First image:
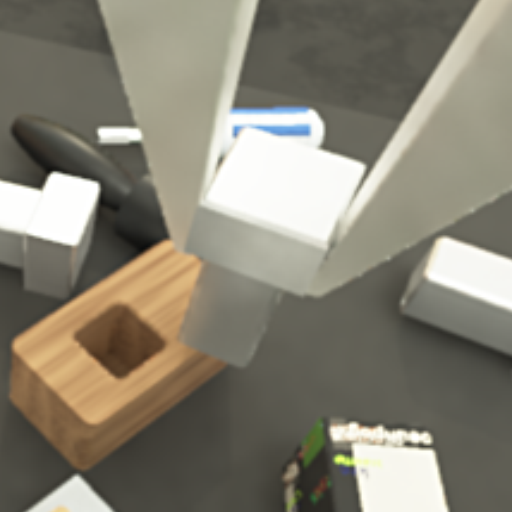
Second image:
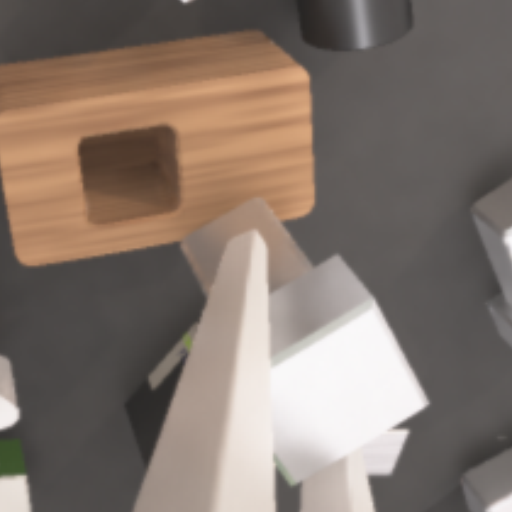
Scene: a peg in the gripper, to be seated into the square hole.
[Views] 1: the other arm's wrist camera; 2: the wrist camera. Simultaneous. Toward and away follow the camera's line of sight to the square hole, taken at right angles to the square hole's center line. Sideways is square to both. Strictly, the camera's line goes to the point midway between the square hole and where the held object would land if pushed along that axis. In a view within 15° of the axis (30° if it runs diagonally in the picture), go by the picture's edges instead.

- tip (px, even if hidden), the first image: (221, 331)
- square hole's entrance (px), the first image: (119, 338)
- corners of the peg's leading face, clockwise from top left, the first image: (202, 298), (262, 322), (240, 367), (179, 341)
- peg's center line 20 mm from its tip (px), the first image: (243, 278)
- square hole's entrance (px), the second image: (131, 177)
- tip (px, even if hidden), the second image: (237, 249)
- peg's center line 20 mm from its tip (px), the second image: (271, 303)
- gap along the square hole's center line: 5.2 mm
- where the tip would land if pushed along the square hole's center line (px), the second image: (229, 236)
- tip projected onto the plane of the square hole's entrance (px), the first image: (215, 344)
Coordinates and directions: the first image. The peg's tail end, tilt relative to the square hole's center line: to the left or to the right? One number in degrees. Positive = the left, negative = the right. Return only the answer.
1
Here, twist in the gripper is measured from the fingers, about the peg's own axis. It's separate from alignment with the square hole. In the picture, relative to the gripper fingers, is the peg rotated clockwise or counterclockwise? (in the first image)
It's rotated clockwise.
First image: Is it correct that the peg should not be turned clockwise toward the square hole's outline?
No
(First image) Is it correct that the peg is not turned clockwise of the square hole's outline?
Yes
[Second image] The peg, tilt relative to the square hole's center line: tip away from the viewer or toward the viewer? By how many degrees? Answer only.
1° away
